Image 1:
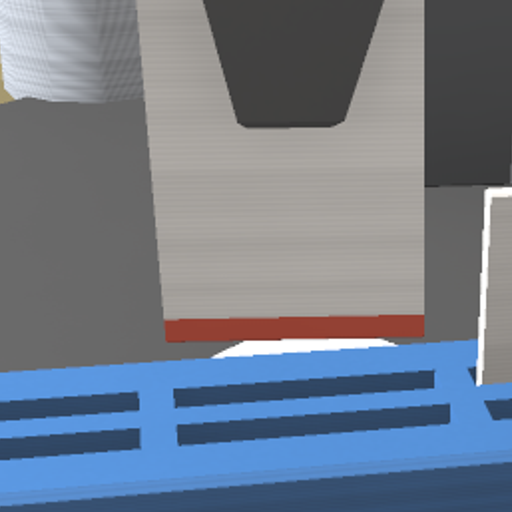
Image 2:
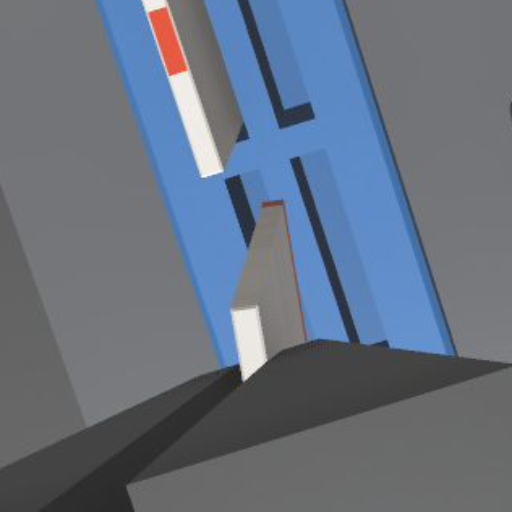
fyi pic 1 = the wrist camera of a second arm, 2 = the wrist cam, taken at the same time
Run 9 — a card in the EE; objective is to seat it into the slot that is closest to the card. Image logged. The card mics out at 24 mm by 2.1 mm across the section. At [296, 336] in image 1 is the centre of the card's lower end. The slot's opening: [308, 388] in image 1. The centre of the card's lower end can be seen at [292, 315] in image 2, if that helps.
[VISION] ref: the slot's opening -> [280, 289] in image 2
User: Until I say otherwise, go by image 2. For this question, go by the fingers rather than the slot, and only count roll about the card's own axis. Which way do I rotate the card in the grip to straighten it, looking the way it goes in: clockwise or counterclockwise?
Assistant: counterclockwise

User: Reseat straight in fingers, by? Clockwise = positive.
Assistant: -8.7°

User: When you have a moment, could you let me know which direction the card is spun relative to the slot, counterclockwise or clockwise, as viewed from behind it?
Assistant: Clockwise

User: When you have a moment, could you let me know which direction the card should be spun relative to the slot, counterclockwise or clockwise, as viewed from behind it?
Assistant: Counterclockwise

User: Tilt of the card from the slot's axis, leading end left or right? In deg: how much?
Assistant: 1.3° right

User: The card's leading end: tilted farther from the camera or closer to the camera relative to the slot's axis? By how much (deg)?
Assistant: 1.7° closer

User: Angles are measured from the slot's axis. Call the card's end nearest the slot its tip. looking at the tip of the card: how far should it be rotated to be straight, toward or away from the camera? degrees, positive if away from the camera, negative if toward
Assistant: +1.7°

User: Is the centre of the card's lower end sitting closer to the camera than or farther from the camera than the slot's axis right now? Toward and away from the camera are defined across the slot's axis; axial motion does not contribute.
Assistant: farther
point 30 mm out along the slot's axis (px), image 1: [304, 83]
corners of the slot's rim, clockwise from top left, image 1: [172, 388], [434, 369], [443, 387], [174, 408]
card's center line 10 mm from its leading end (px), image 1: [291, 235]
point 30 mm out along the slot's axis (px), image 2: [265, 395]
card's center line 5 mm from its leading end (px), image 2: [289, 332]
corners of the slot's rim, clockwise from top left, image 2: [223, 179], [259, 168], [335, 396], [300, 406]
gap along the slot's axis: 6.3 mm
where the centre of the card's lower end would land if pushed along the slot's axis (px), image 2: [294, 296]
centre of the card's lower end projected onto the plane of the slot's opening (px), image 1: [297, 395]

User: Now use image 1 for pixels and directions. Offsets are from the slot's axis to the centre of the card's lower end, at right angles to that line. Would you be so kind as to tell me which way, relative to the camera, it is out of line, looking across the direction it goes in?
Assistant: Toward the camera

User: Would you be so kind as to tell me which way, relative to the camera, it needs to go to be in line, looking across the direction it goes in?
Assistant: Away from the camera

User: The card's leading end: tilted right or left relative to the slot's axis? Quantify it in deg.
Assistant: 1.2° right
